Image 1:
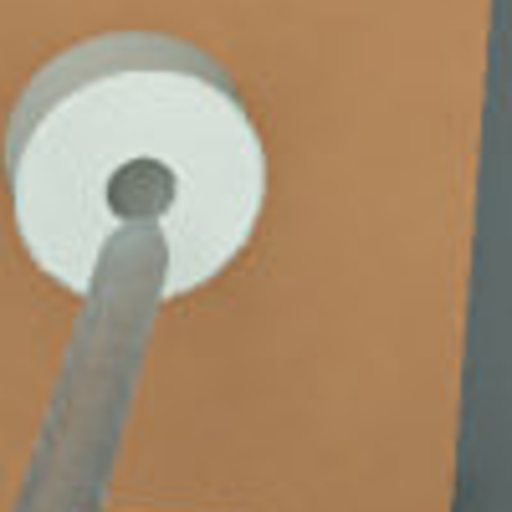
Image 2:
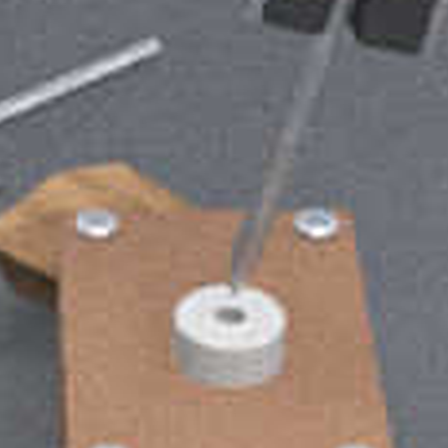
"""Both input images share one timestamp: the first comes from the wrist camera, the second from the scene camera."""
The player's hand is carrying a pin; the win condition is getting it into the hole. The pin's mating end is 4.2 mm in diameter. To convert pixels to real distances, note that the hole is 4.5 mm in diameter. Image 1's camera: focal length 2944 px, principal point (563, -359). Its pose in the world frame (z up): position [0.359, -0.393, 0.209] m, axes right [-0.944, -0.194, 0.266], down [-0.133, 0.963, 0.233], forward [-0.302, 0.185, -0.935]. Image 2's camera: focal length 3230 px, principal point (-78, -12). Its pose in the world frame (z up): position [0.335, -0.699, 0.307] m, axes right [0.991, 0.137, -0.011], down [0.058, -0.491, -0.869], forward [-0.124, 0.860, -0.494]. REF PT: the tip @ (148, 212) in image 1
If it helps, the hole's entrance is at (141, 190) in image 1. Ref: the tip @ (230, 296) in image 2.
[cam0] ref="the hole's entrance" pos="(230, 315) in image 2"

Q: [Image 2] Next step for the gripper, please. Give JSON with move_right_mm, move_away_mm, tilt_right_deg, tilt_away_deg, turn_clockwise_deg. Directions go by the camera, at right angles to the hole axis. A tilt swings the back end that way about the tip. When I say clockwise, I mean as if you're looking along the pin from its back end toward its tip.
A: {"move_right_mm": 0.0, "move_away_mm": 0.0, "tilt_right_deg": -15, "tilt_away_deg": -2, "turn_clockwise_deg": 0}
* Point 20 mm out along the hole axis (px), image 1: (189, 336)
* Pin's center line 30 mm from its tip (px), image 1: (74, 456)
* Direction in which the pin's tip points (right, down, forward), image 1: [-0.01, -0.23, 0.97]
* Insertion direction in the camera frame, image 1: [-0.27, -0.23, 0.94]
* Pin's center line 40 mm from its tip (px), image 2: (316, 61)
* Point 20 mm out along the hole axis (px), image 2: (235, 197)
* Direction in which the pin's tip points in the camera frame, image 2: [-0.25, 0.84, 0.48]
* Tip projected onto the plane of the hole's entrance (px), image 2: (230, 315)
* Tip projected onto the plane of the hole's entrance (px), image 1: (141, 190)

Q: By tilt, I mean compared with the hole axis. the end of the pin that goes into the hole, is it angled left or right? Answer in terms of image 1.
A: right

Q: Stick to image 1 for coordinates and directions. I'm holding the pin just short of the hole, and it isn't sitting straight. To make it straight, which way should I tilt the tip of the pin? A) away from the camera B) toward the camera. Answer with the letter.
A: B

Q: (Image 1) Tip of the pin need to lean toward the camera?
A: Yes
